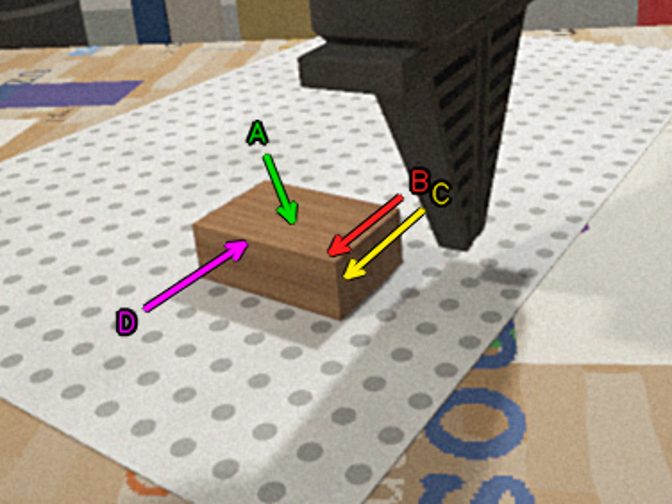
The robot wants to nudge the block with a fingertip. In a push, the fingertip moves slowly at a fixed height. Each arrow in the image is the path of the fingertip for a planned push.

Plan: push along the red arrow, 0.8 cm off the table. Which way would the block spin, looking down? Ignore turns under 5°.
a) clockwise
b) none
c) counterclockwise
a
